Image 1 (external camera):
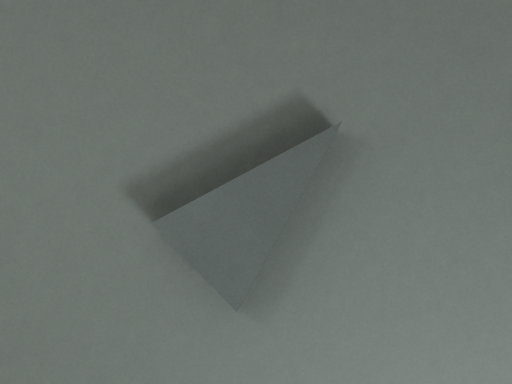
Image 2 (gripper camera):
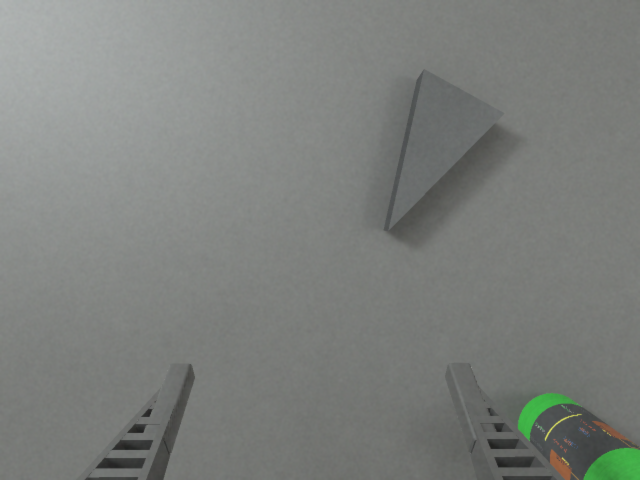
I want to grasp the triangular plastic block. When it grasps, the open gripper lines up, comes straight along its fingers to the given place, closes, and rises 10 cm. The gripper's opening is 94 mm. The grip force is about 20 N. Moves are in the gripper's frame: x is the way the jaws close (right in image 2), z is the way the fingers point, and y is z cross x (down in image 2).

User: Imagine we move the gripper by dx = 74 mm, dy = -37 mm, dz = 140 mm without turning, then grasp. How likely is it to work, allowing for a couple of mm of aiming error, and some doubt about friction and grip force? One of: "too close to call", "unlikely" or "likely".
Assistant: likely

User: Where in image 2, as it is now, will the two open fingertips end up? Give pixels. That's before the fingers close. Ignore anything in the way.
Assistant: (363, 146) and (515, 146)

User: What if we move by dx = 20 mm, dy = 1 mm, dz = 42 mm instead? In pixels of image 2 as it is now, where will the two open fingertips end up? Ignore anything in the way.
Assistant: (260, 298) and (464, 298)

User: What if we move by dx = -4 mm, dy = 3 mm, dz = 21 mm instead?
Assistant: (199, 334) and (422, 334)

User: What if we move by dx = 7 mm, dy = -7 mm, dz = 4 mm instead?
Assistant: (213, 350) and (466, 349)

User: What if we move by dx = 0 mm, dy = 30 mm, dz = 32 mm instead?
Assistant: (221, 358) and (418, 357)
